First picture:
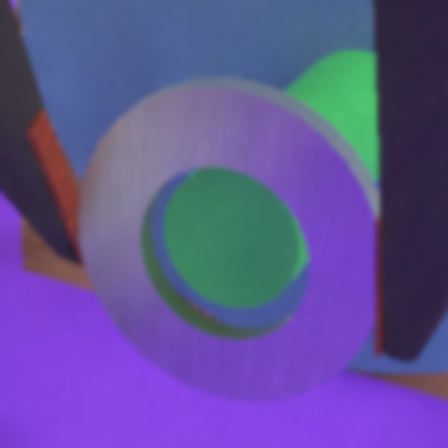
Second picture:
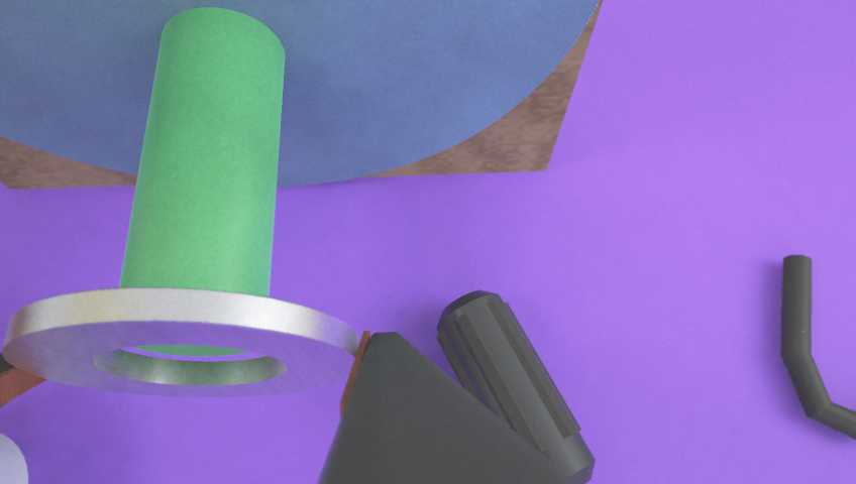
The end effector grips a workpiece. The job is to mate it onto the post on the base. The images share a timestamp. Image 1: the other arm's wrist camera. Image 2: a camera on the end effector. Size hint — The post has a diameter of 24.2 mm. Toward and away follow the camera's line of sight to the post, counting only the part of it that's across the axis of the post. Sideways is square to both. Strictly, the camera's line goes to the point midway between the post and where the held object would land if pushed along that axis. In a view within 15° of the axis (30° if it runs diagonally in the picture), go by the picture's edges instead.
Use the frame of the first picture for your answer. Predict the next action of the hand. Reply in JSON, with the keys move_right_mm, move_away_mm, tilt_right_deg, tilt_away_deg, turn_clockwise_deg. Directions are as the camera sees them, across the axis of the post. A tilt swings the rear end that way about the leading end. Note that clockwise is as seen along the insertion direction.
{"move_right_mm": -1.0, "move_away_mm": 0.1, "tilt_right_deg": 0, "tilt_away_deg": 0, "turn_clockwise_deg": 0}
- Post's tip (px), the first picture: (229, 240)
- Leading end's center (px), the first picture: (233, 245)
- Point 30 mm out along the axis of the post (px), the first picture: (147, 325)
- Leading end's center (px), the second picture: (197, 340)
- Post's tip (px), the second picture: (191, 339)
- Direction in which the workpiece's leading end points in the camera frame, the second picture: [-0.04, -0.91, 0.40]
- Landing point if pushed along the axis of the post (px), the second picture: (197, 339)
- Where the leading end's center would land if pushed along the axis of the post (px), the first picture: (234, 245)
